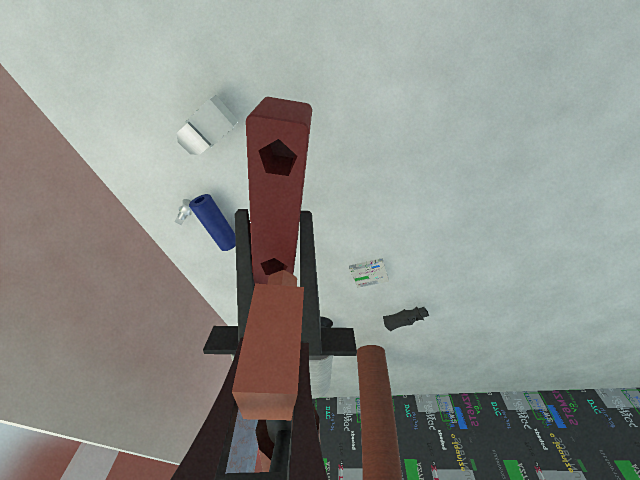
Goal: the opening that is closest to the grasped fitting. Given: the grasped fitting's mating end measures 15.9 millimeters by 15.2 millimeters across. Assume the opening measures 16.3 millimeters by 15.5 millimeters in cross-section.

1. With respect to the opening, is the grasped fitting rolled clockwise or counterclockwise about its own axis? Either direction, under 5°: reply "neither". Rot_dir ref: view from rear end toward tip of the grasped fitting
neither
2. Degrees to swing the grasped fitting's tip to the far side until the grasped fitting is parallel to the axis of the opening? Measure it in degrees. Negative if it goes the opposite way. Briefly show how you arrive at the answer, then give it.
If it were straight, the grasped fitting would be seen about 50° from end-on
It's seen about 54° from end-on
Its rear end leans 54 - 50 = 4° to the far side, so its tip points to the near side
Answer: 4
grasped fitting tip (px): [283, 277]
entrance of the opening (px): [274, 267]
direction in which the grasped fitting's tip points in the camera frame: [0.00, -0.70, 0.71]
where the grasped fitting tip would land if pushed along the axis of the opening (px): [284, 268]
